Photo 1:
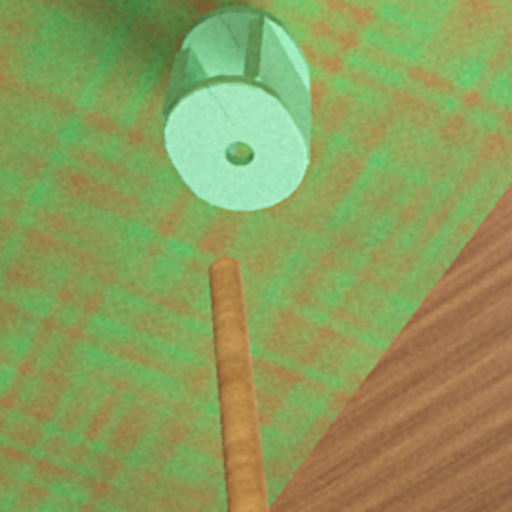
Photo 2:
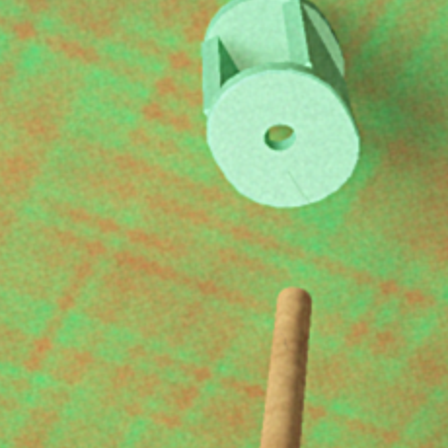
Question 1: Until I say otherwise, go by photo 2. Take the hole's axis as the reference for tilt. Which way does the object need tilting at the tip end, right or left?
Left
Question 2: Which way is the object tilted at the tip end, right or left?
Right
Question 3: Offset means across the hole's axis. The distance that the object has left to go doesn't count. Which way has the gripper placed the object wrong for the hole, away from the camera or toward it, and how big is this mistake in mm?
Away from the camera, 3.4 mm.
